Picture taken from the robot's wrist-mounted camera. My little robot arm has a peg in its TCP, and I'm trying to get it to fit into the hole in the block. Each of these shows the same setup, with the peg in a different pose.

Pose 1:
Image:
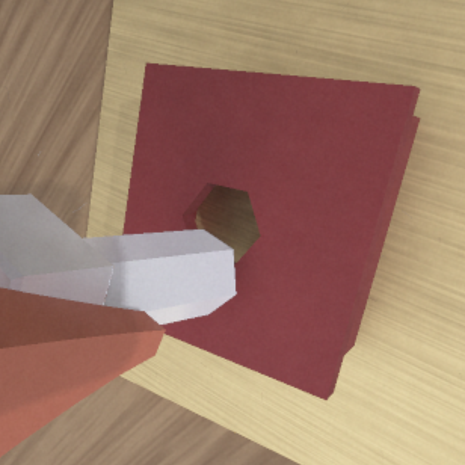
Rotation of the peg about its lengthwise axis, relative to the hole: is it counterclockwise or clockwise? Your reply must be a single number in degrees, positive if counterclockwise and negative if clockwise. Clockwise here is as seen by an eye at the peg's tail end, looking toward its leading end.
-12
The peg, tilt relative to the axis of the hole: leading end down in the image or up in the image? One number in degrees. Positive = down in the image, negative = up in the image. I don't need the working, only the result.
6
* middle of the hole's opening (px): (219, 225)
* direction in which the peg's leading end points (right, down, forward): [0.78, -0.11, 0.61]

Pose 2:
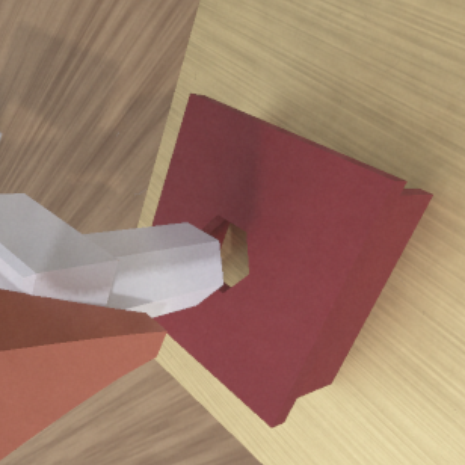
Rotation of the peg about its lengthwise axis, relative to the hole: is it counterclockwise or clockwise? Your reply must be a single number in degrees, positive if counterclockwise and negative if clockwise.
1
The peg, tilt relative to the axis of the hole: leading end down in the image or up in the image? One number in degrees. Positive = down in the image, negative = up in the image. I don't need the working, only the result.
-2
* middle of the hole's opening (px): (220, 254)
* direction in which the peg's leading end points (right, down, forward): [0.72, -0.15, 0.68]

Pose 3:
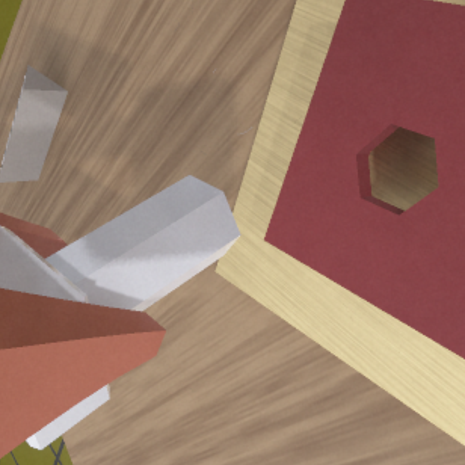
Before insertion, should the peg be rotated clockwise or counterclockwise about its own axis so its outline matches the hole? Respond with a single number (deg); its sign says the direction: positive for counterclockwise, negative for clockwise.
0
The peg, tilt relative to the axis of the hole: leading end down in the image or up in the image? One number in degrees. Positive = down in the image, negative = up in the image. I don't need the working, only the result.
-21
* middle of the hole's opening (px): (395, 169)
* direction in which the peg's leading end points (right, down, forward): [0.77, -0.50, 0.39]

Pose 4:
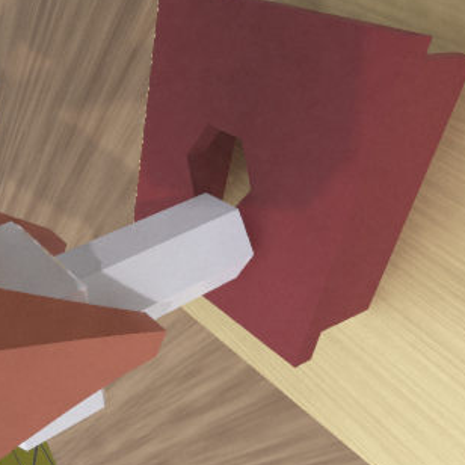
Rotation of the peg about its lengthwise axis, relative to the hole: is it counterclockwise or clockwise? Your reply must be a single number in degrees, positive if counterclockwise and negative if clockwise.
4
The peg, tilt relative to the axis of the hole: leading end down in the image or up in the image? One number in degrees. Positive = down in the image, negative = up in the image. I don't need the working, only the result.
-8
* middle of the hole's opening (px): (216, 171)
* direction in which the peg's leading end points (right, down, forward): [0.83, -0.39, 0.40]

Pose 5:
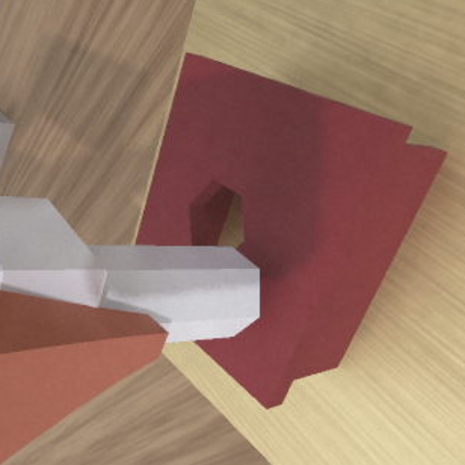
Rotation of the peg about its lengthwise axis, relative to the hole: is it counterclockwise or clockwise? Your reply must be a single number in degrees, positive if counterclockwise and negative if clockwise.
0
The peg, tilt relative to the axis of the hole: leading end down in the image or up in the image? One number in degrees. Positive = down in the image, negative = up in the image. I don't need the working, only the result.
3
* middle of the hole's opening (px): (215, 221)
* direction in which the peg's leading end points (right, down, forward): [0.88, -0.02, 0.48]

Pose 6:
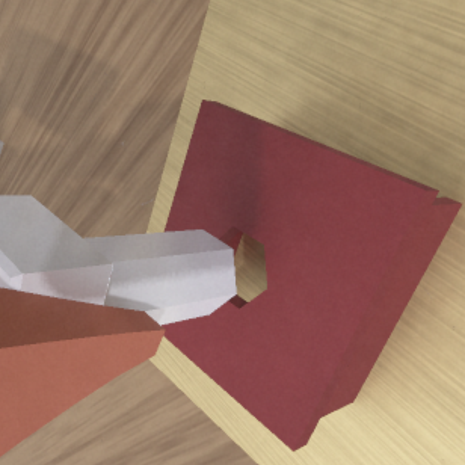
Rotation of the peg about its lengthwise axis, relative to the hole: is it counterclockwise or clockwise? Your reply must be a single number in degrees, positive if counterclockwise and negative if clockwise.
0
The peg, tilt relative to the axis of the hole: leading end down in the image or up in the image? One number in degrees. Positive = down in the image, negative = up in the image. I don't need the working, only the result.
0
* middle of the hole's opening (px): (236, 267)
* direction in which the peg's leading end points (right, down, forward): [0.78, -0.11, 0.61]

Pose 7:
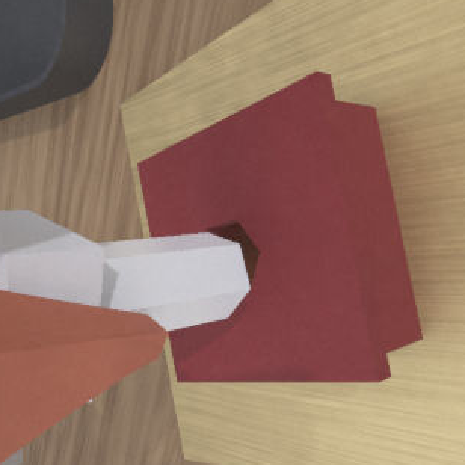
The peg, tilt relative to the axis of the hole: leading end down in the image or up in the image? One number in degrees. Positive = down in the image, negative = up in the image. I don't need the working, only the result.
0
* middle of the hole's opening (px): (227, 259)
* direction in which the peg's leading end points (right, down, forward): [0.82, -0.12, 0.56]

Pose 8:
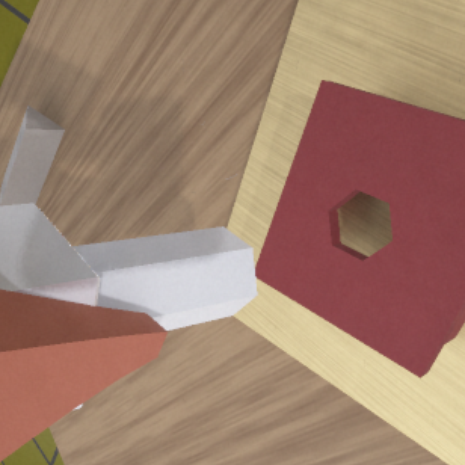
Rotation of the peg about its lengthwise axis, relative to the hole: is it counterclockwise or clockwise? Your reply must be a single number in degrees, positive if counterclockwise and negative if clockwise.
0
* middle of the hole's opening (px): (359, 225)
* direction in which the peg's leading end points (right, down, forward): [0.87, -0.15, 0.47]
